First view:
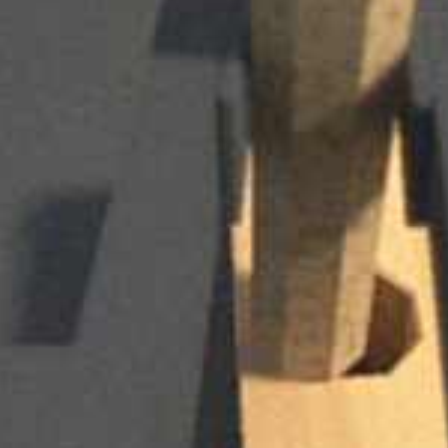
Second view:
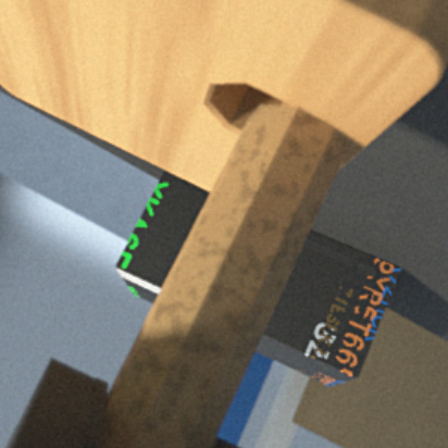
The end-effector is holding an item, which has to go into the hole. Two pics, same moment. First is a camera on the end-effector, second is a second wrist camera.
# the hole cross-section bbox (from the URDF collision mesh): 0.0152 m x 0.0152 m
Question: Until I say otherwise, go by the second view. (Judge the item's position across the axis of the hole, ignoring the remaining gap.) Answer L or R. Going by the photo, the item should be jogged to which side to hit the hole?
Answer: L
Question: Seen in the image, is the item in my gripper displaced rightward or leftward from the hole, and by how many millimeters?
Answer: Rightward, 6.7 mm
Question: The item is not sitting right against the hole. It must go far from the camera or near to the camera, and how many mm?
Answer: Far from the camera, by 0.8 mm.
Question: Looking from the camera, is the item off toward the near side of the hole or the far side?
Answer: Near side
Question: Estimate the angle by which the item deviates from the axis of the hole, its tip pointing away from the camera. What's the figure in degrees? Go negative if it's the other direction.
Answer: +1
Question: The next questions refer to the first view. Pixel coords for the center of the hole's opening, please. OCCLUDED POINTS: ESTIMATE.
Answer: [357, 319]
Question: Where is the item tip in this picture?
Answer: [307, 330]
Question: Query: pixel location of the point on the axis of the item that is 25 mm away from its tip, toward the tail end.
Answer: [315, 225]
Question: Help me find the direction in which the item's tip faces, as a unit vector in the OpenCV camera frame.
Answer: [-0.03, 0.70, 0.72]
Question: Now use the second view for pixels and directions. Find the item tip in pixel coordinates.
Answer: [295, 135]
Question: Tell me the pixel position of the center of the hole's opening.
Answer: [255, 117]
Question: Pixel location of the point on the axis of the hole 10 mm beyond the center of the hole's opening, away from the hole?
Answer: [228, 173]
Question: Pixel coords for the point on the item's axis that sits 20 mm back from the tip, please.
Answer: [239, 250]
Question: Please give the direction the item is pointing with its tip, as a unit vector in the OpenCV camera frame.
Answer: [0.45, -0.86, 0.25]
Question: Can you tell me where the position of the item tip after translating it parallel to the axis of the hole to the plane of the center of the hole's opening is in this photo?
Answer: [296, 133]
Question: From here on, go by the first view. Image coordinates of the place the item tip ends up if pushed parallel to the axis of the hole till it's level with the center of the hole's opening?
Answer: [307, 331]
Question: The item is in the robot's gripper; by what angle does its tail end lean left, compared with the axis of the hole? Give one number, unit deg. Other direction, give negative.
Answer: -1
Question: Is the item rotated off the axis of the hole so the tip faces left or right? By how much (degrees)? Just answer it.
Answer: 1° left
